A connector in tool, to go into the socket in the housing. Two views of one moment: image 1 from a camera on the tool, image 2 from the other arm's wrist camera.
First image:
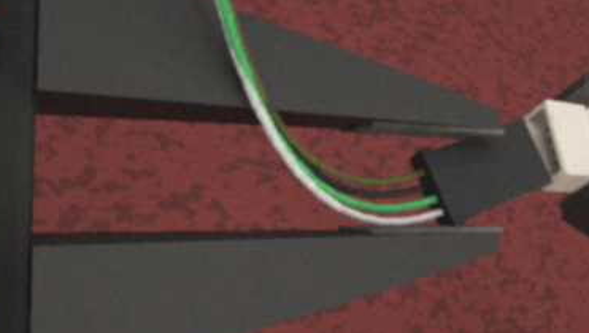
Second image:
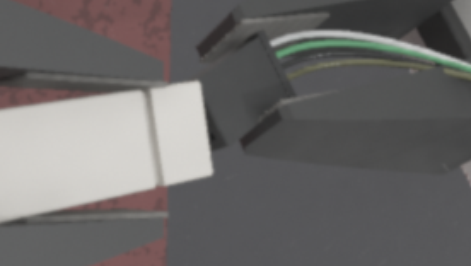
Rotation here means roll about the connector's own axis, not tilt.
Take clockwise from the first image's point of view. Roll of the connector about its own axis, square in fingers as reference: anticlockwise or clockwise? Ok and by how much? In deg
anticlockwise, 16 deg

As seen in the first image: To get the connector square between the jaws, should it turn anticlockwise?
no

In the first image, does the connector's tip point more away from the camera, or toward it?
away
